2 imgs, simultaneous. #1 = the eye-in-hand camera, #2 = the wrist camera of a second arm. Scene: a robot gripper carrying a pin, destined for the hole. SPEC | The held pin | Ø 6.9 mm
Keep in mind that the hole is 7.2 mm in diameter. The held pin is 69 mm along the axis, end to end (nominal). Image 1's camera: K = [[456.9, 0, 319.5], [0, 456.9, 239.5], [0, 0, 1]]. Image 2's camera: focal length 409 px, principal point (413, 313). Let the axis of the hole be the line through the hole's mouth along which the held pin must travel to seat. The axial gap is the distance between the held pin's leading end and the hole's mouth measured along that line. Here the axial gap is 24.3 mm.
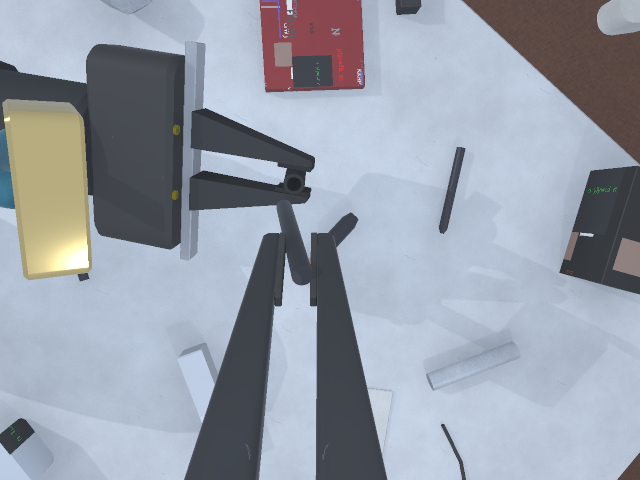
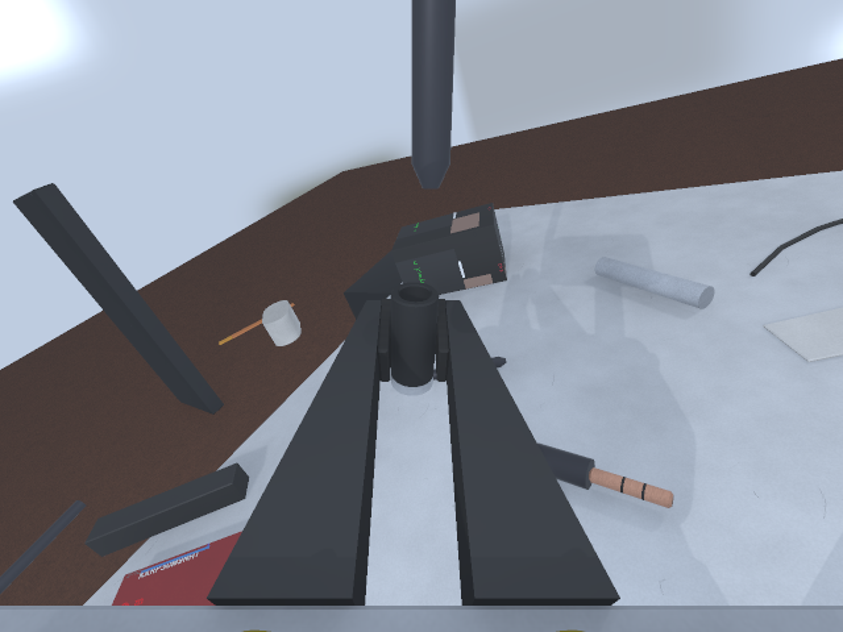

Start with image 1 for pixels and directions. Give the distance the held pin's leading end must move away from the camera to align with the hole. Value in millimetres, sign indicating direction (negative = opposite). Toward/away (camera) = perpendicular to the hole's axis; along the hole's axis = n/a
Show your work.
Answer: Image 1: tip at (283, 203), hole at (294, 184)
Image 2: tip at (430, 188), hole at (414, 292)
Let g be the gap along the axis, d the offset away from image 1's camera, and s the offset to the right in image 1
s ≈ -3.3 mm
In image 1 it looks 9.5 mm out along the axis: 0.3 g + 0.95 d + 0.02 s = 9.5
In image 2 it looks 19.3 mm out along the axis: 0.87 g - 0.02 d + 0.5 s = 19.3
Solving: g = 24.1 mm, d = 2.4 mm
=> -2.4
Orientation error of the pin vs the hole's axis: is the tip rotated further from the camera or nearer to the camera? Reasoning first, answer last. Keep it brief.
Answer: Tip at (283, 203)
50 mm back along its center line: (295, 250)
If it were straight, that would be at (273, 251)
The difference has a component of 4.5 px nearer to the camera
At about 2.54 px/mm, that's 4.5 / 2.54 = 1.8 mm
Its tail end leans asin(1.8 / 50) = 2° that way, so its tip points further from the camera
=> further
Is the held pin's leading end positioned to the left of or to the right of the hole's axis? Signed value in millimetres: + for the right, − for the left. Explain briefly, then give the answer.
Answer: Tip at (283, 203), hole at (294, 184)
Gap along the axis ≈ 24.3 mm
Pushed straight in, it lands at (286, 187)
Its miss has a component of 6.6 px to the left
Scale that way ≈ 2.0 px/mm
Offset = 6.6 / 2.0 = 3.3 mm
=> -3.3
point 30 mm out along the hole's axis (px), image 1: (290, 204)
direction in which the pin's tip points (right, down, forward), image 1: [-0.16, -0.40, 0.90]
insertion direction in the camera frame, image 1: [0.00, -0.41, 0.91]
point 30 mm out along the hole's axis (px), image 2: (419, 150)
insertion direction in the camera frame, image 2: [-0.03, 0.84, 0.54]
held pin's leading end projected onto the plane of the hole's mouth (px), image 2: (425, 301)
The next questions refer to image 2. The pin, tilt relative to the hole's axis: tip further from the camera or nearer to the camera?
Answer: nearer
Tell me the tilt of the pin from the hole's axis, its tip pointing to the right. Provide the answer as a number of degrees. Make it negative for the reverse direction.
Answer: +2
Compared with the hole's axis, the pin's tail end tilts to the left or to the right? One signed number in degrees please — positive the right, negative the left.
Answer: -2
